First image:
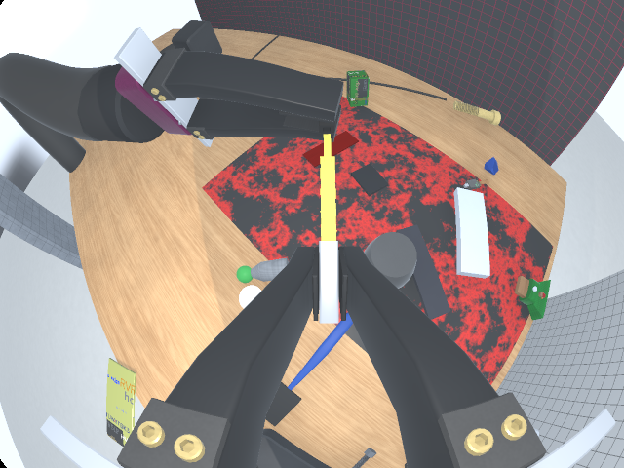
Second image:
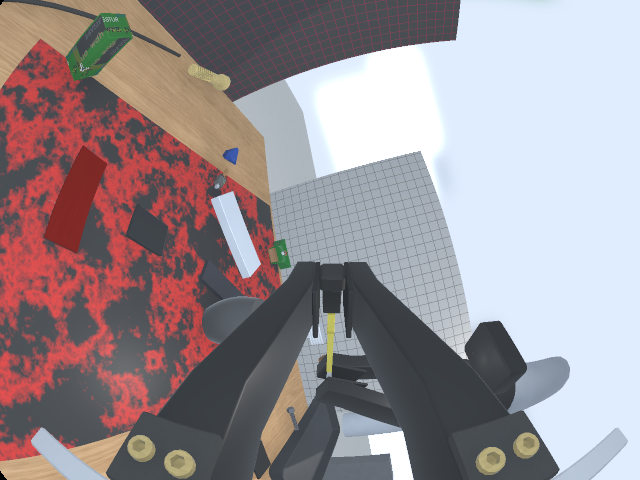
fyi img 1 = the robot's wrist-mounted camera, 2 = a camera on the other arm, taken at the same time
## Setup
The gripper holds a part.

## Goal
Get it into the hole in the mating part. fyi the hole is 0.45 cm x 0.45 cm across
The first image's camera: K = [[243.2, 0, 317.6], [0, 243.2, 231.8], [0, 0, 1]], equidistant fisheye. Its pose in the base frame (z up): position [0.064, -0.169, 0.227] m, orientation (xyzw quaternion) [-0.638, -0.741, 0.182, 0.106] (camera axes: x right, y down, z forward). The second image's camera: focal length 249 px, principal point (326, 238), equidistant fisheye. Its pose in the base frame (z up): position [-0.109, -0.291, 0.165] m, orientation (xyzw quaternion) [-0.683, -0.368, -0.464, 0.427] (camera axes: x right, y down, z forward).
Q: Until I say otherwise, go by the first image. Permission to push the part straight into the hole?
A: Yes. It's lined up and straight, so push it straight in.
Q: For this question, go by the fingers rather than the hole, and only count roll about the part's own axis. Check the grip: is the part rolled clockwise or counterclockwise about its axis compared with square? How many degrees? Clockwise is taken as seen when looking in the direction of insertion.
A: Hard to tell from this view: probably between 12 deg clockwise and 22 deg counterclockwise. I'd look again from closer, or from another side.
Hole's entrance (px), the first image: (326, 129)
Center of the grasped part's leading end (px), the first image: (326, 135)
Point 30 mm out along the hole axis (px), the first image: (327, 179)
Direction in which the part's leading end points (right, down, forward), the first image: [-0.01, -1.00, 0.09]
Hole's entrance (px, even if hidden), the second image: (331, 306)
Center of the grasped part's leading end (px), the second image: (331, 311)
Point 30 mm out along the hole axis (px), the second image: (330, 341)
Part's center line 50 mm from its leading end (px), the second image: (329, 362)
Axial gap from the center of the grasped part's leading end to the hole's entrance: 4 mm
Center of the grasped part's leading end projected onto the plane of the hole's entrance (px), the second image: (331, 306)
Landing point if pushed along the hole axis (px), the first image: (326, 129)
